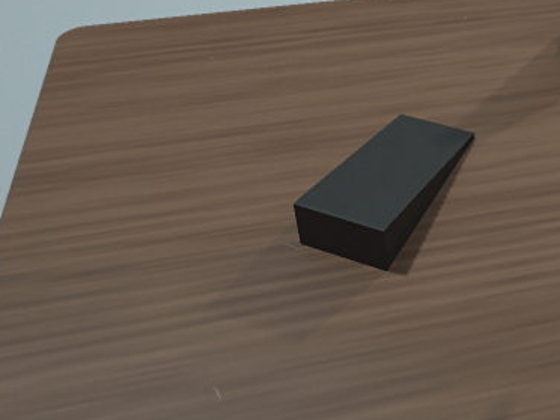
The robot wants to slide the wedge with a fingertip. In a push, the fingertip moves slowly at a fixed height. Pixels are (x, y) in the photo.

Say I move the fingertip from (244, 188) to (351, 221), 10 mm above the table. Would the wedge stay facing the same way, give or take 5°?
No.
